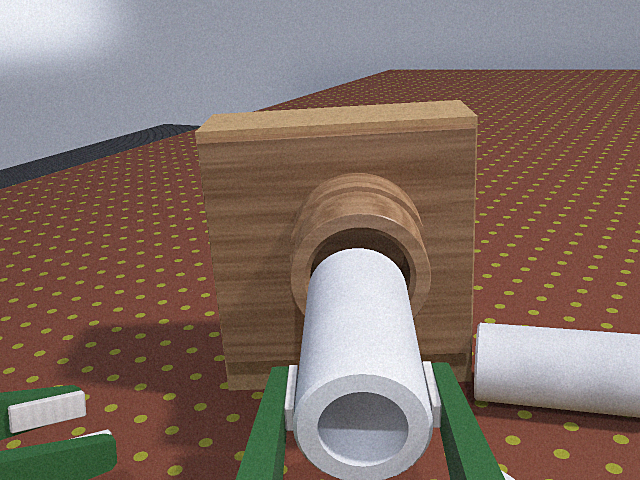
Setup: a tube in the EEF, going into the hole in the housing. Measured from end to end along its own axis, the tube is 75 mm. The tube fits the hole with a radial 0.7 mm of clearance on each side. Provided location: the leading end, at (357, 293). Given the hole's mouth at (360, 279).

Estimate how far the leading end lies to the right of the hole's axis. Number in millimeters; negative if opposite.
-1.4
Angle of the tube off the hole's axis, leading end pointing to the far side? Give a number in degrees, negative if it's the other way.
-1
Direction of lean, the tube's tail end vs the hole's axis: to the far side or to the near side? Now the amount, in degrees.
far side, 1°
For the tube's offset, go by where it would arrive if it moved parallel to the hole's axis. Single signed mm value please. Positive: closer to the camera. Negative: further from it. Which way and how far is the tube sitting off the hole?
-2.9
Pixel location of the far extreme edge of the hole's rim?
(363, 324)
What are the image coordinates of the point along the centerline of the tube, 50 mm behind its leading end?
(360, 373)
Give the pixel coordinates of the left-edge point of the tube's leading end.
(308, 296)
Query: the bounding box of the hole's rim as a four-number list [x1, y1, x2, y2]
[310, 232, 410, 324]
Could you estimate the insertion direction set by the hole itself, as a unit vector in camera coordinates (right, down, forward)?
[0.03, -0.36, 0.93]
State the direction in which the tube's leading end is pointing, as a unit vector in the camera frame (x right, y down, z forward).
[0.03, -0.38, 0.92]
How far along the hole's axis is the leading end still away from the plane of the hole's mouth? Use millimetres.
5.3 mm
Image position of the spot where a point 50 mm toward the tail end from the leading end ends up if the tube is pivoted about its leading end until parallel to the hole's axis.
(361, 370)
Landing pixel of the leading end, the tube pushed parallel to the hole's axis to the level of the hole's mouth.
(356, 287)
